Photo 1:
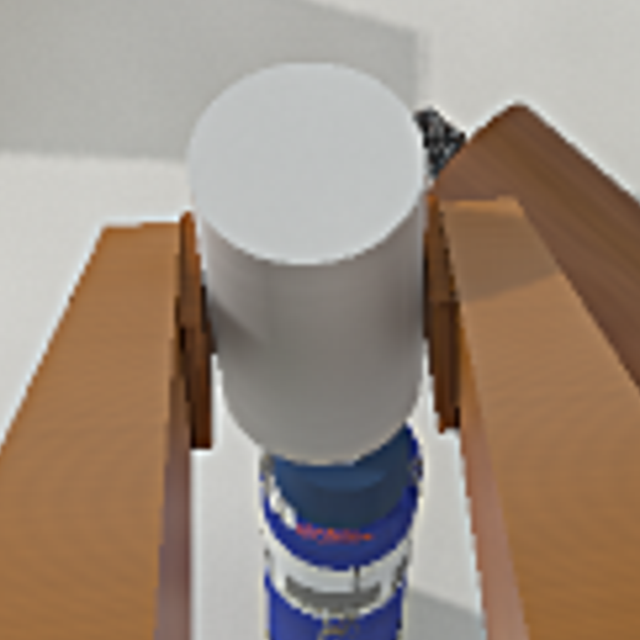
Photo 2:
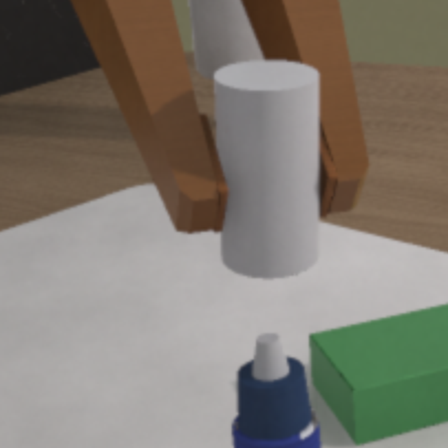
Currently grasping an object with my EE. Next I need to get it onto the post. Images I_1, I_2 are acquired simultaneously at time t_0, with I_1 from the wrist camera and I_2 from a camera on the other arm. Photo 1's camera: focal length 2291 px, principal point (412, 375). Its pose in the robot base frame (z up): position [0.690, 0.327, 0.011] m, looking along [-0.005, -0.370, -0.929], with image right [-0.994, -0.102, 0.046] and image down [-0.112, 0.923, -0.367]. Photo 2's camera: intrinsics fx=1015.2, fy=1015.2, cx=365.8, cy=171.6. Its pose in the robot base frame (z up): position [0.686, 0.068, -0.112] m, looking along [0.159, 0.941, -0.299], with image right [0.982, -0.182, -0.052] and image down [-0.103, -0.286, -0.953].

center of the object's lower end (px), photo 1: (321, 374)
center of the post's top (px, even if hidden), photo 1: (344, 404)
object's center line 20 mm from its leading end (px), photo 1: (313, 265)
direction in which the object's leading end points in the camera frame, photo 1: [0.00, 0.46, 0.89]
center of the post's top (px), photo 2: (267, 338)
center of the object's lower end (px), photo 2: (270, 256)
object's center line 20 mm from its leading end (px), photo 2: (268, 159)
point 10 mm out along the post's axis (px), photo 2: (263, 290)
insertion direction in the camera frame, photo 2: [0.05, 0.95, 0.30]
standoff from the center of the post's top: 15.5 mm
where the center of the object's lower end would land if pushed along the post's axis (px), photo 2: (276, 329)
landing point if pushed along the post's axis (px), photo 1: (320, 432)
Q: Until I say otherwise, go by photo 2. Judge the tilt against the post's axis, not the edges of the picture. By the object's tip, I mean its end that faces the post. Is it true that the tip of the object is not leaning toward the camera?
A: Yes
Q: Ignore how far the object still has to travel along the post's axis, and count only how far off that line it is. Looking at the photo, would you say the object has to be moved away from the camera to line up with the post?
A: No
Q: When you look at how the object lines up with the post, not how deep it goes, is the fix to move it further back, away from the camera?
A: No
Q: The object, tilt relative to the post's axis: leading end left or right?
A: left
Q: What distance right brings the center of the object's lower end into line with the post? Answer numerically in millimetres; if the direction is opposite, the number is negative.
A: -1.9
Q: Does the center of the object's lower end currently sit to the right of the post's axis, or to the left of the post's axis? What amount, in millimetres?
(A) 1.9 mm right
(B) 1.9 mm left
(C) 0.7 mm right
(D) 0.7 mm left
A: A
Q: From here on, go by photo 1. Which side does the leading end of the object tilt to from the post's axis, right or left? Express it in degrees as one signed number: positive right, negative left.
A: 3
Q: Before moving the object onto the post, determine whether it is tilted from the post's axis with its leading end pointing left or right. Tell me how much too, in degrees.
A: 3 deg right
